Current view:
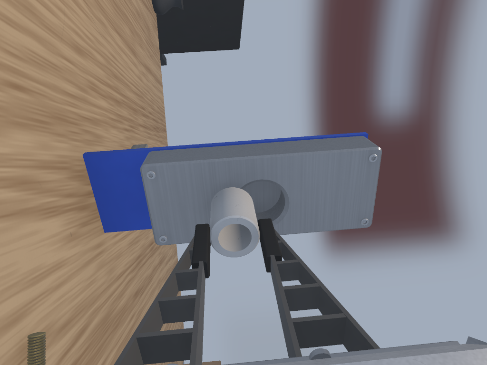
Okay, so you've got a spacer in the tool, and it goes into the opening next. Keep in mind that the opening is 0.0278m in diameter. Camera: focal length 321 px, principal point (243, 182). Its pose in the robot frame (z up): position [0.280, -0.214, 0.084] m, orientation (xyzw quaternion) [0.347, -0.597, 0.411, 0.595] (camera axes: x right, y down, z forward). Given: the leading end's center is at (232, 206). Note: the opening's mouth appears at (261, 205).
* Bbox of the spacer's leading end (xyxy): [210, 187, 253, 224]
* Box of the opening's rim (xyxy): [236, 182, 285, 226]
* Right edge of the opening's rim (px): (285, 201)
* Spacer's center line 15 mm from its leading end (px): (233, 221)
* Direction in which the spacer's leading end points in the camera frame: [-0.08, -0.42, 0.90]
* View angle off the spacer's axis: 29°
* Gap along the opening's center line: 2.5 mm
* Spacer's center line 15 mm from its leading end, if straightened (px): (233, 221)
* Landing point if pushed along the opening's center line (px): (232, 204)
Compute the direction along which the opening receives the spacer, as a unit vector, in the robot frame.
[0.00, -1.00, 0.00]
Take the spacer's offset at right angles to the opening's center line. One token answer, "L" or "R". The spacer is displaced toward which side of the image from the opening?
L
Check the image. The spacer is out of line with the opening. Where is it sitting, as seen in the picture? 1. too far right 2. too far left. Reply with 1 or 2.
2
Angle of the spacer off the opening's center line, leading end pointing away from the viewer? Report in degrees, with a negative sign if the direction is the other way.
0
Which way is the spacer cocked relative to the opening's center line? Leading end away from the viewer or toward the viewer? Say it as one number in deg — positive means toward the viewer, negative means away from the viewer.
0
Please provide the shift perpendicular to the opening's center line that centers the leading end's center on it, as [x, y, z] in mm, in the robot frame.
[-2.2, 0.0, 16.1]
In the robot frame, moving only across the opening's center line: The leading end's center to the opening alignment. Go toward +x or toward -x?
-x
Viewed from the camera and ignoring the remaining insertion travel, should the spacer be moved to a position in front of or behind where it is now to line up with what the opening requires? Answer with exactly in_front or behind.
behind
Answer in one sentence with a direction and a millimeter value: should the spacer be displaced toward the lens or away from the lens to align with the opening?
It should be displaced 3.8 mm away from the lens.
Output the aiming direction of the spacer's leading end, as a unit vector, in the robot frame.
[0.00, -1.00, 0.00]
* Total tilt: 0°
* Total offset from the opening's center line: 16.3 mm
